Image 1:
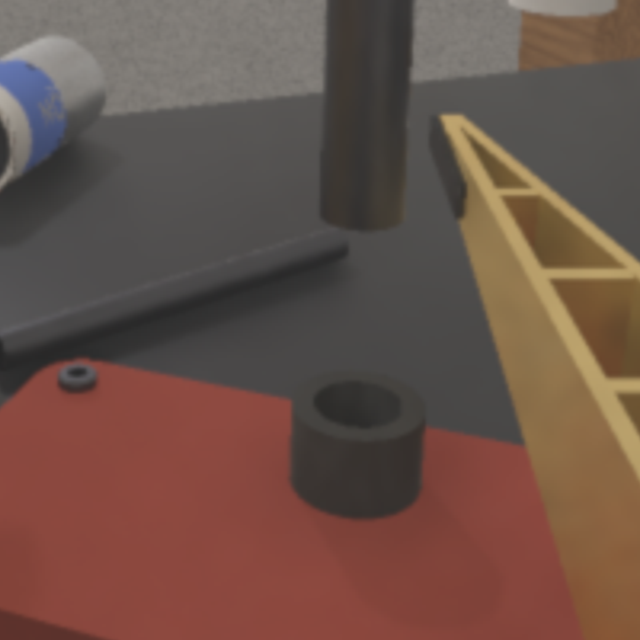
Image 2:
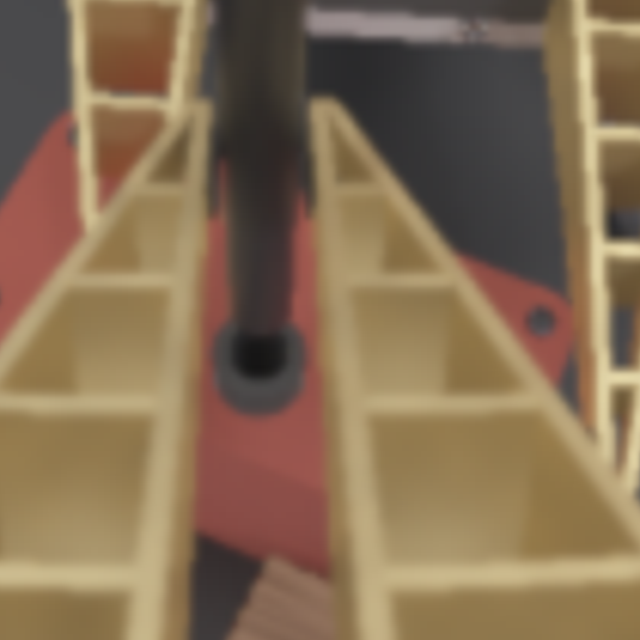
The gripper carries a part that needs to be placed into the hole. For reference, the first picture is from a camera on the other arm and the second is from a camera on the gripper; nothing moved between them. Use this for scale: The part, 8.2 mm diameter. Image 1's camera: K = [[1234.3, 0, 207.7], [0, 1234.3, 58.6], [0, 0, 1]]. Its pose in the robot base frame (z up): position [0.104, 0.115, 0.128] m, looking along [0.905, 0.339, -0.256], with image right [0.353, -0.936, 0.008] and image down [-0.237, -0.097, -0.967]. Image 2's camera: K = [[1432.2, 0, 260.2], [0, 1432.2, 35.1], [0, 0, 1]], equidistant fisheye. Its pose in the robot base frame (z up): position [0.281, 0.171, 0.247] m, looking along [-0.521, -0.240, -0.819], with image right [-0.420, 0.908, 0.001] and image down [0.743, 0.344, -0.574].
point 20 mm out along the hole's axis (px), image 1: (366, 215)
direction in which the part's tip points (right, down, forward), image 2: [0.00, 0.57, 0.82]
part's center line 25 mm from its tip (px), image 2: (260, 212)
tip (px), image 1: (361, 215)
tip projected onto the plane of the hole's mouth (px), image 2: (260, 362)
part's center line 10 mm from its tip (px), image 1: (365, 115)
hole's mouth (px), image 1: (358, 403)
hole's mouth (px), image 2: (259, 351)
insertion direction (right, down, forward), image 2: [0.00, 0.57, 0.82]
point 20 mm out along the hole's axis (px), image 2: (259, 291)
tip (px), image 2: (260, 305)
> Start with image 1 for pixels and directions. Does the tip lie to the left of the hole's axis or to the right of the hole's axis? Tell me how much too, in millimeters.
left, 0.5 mm
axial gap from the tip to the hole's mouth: 19.4 mm
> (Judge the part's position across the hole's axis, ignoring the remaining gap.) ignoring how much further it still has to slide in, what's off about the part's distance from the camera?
it's too far
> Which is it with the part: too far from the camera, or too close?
Too far from the camera, 1.5 mm.
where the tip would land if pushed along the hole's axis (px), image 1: (353, 395)
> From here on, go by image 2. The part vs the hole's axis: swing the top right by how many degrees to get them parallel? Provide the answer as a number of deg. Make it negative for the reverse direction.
0.1
